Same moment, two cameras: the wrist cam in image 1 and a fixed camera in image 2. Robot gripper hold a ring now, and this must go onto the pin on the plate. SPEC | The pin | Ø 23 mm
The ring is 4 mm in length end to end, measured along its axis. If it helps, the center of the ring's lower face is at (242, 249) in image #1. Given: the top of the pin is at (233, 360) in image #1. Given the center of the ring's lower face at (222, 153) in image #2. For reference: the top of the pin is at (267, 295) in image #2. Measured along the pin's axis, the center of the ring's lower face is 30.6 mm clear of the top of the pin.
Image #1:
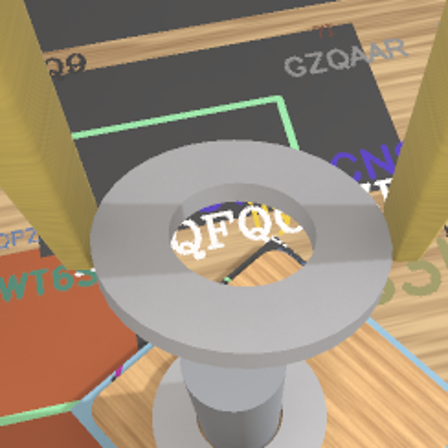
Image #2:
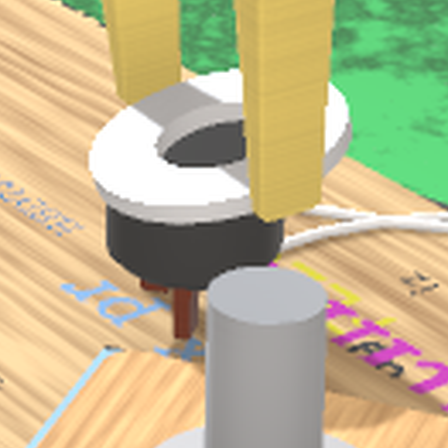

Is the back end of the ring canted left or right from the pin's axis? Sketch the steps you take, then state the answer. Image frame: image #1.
Lower end at (242, 249)
10 mm back along its center line: (244, 203)
If it were straight, that would be at (240, 214)
The difference has a component of 5.2 px right
At about 6.39 px/mm, that's 5.2 / 6.39 = 0.8 mm
Its back end leans asin(0.8 / 10) = 5° that way, so its lower end points left
=> Right

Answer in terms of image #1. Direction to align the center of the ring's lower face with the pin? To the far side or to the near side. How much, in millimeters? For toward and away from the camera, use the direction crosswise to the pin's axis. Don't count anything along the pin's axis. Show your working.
Image #1: lower end at (242, 249), pin at (233, 360)
Image #2: lower end at (222, 153), pin at (267, 295)
Let g be the gap along the axis, d the offset away from image #1's camera, and s the offset to the right in image #1
s ≈ 3.2 mm
In image #1 it looks 18.8 mm out along the axis: 0.35 g + 0.93 d - 0.03 s = 18.8
In image #2 it looks 25.9 mm out along the axis: 0.88 g - 0.26 d + 0.4 s = 25.9
Solving: g = 30.6 mm, d = 8.8 mm
=> Near side, 8.8 mm

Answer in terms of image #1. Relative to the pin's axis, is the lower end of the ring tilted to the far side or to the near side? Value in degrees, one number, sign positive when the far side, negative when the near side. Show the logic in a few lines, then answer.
If it were straight, the ring would be seen about 32° from end-on
It's seen about 45° from end-on
Its back end leans 45 - 32 = 13° to the far side, so its lower end points to the near side
=> -13

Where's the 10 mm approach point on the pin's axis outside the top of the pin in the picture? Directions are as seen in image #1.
(231, 342)

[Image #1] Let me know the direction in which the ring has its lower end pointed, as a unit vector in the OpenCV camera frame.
[-0.05, 0.58, 0.82]

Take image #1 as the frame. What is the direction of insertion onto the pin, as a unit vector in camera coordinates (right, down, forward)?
[0.02, 0.37, 0.93]

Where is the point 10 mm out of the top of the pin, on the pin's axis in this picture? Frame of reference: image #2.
(268, 248)

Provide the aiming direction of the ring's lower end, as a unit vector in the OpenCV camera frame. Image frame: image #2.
[0.26, 0.91, 0.33]

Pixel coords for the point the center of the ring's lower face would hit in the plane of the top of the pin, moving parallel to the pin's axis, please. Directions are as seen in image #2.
(219, 297)

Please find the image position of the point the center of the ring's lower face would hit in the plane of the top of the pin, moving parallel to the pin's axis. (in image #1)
(245, 322)
